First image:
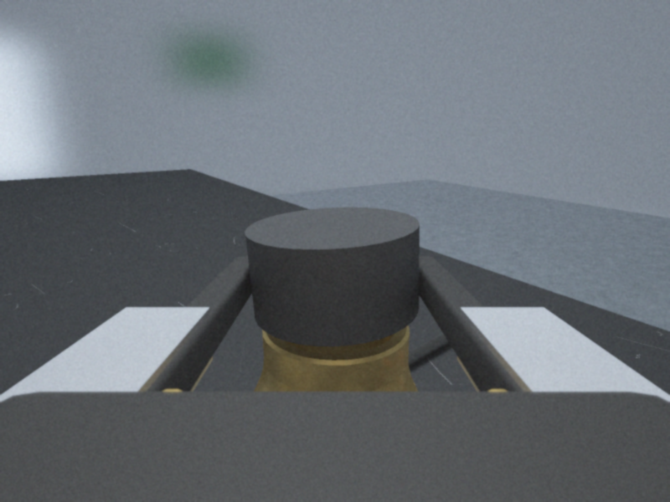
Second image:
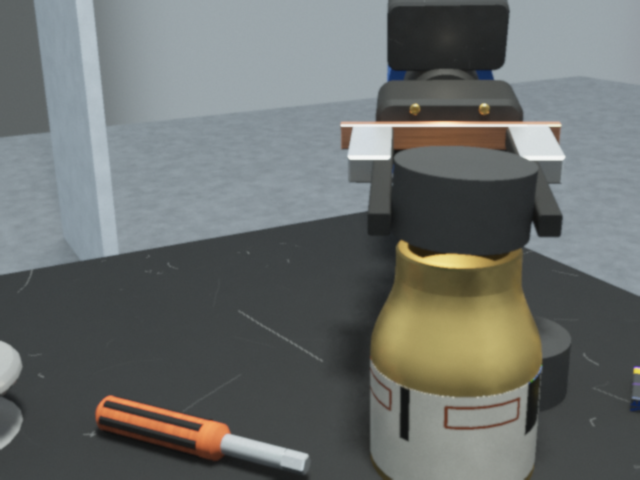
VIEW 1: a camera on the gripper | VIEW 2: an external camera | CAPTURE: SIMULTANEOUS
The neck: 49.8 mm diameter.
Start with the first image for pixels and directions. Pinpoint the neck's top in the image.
(335, 323)

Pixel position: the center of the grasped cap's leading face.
(336, 306)

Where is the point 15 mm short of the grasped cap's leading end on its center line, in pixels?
(334, 264)

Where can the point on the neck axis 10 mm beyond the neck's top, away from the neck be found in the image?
(336, 296)

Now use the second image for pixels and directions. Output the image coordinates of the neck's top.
(458, 246)

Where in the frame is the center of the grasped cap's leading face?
(458, 231)

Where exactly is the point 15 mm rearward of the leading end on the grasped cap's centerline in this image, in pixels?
(462, 195)

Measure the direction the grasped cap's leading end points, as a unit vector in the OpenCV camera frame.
[-0.03, 0.94, 0.33]

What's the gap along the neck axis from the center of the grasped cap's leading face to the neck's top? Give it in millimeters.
6.3 mm

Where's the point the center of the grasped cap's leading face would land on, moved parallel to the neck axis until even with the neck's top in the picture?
(458, 246)

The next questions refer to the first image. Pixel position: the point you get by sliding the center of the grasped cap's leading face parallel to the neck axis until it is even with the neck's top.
(336, 323)

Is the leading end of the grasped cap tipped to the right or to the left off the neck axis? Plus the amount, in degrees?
2.9° right

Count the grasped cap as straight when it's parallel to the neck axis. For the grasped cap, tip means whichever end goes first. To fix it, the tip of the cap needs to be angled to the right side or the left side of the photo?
It needs to be angled to the left side.
